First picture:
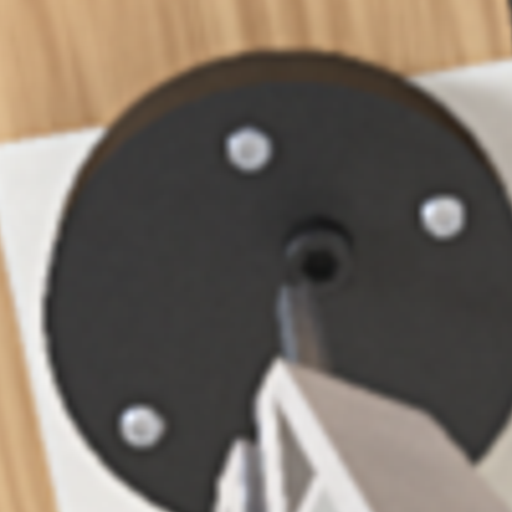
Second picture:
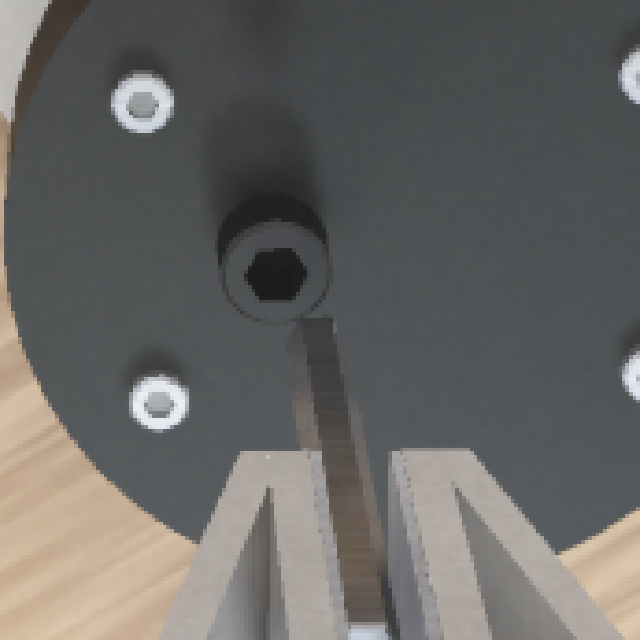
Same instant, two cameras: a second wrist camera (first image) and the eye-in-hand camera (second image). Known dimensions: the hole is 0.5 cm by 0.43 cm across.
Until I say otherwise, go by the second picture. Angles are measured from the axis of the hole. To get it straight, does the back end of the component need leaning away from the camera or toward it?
Away from the camera
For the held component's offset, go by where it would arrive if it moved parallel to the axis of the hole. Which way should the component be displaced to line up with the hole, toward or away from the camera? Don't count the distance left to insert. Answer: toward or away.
toward
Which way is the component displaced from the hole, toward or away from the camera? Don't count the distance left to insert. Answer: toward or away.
away
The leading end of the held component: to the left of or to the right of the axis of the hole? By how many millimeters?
2.1 mm right
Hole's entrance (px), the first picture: (320, 266)
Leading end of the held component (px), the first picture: (297, 300)
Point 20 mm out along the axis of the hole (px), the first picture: (330, 339)
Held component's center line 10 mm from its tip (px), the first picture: (303, 338)
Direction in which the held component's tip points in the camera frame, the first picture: [-0.02, -0.23, 0.97]
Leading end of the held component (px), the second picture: (315, 340)
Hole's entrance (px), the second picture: (276, 275)
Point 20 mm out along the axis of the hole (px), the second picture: (293, 399)
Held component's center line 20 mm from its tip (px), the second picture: (336, 467)
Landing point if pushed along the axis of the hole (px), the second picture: (308, 301)
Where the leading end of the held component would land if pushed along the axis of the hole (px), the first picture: (295, 277)
